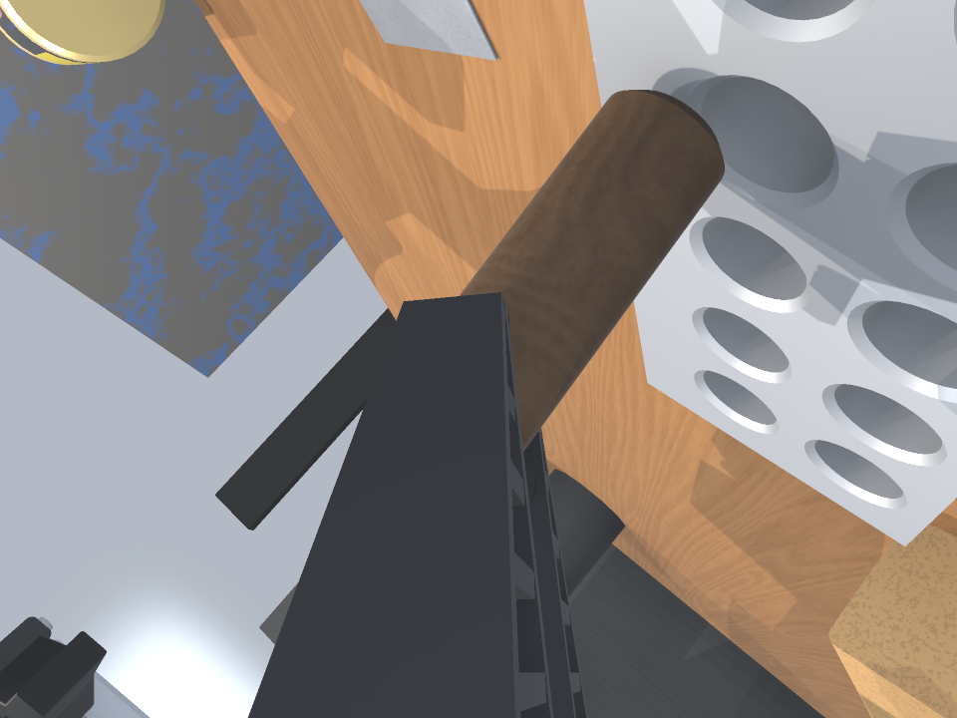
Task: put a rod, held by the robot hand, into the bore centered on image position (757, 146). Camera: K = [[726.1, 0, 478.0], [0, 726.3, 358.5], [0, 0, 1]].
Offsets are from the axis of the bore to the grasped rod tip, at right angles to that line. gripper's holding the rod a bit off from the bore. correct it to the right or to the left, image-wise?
to the right
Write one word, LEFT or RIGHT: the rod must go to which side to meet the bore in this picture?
RIGHT
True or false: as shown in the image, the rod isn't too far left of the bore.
False
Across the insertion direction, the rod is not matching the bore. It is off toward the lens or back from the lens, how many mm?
Back from the lens, 4.2 mm.
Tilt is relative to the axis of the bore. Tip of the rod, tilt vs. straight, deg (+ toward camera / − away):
5°
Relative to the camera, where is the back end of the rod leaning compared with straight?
Away from the camera
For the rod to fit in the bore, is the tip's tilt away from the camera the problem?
No
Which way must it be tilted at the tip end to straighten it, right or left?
right
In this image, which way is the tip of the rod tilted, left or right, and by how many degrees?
Left, 4 degrees
